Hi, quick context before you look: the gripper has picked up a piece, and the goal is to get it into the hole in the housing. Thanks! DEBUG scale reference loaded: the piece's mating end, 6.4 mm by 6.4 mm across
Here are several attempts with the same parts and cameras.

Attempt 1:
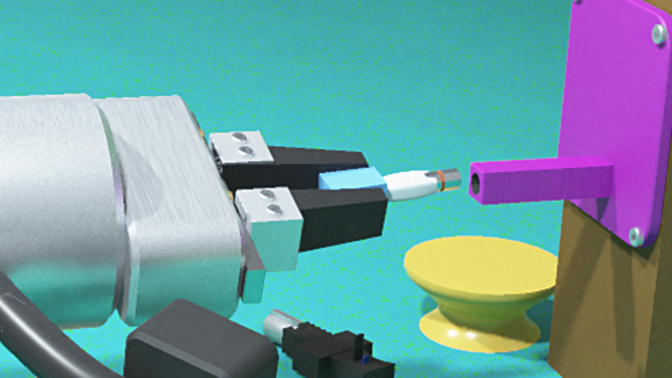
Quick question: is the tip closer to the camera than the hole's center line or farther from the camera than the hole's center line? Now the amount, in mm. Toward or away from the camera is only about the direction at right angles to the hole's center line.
Closer, 10 mm

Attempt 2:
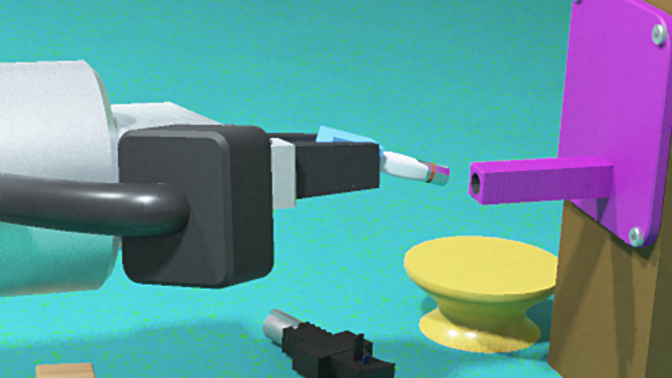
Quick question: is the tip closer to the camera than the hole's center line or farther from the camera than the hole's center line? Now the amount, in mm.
Farther, 3 mm

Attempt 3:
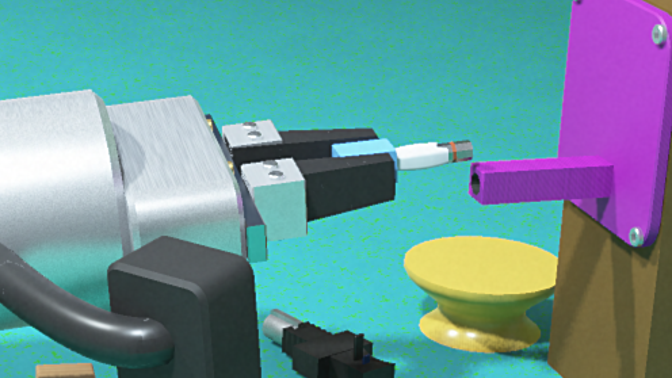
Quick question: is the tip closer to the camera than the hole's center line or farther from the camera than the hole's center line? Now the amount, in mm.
Closer, 2 mm
